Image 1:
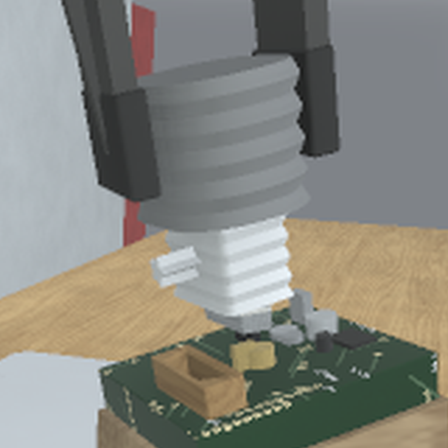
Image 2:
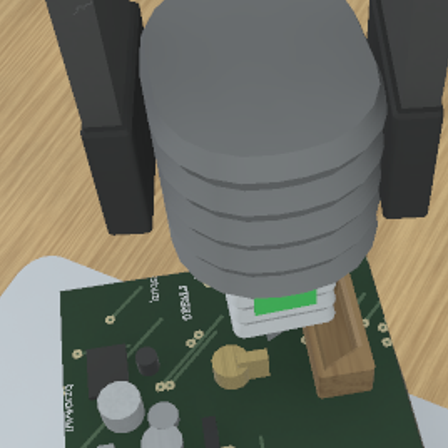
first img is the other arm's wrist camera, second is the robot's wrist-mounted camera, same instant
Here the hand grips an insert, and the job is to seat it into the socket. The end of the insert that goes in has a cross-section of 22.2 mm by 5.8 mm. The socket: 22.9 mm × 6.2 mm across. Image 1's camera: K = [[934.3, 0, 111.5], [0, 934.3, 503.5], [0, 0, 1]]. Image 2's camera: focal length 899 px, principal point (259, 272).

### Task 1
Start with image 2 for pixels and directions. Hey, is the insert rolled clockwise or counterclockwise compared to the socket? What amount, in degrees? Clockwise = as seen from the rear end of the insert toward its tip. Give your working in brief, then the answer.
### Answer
Across its tip, its midline runs from (256, 292) to (286, 286)
Matched to the socket, that would run from (256, 292) to (286, 287)
So it's rolled about 2° counterclockwise
Answer: counterclockwise, 2°

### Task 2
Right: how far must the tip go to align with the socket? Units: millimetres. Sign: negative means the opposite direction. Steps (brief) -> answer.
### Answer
Tip at (271, 289), socket at (331, 309)
Gap along the axis ≈ 7.3 mm
Pushed straight in, it lands at (272, 312)
Its miss has a component of 58.4 px left
Scale that way ≈ 5.4 px/mm
Offset = 58.4 / 5.4 = 10.8 mm
Answer: 10.8
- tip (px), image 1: (235, 322)
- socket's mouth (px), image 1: (195, 365)
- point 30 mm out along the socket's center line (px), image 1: (175, 234)
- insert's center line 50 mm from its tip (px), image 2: (259, 73)
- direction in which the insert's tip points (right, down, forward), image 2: [0.04, 0.60, 0.80]
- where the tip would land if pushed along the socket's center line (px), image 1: (239, 352)

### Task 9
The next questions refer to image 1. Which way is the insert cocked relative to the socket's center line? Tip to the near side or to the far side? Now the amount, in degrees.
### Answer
0°

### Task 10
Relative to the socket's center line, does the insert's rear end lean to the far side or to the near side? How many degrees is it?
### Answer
0°
